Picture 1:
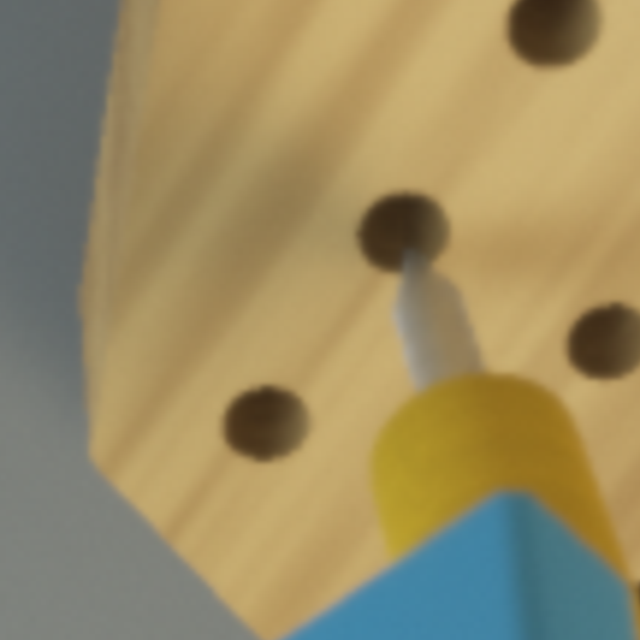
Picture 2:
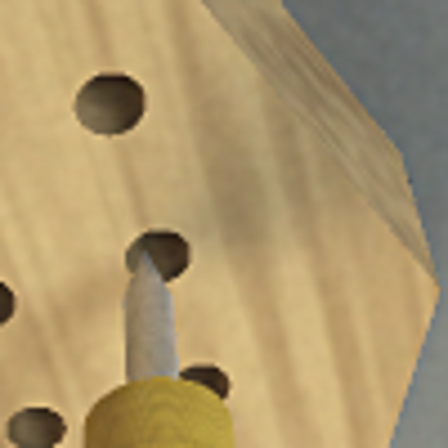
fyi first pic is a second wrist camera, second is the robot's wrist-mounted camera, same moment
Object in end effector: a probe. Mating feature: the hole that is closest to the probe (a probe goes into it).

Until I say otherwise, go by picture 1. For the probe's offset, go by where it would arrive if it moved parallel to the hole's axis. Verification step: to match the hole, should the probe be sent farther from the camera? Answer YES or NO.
NO
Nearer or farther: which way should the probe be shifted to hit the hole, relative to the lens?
Nearer
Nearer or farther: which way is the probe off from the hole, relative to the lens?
Farther
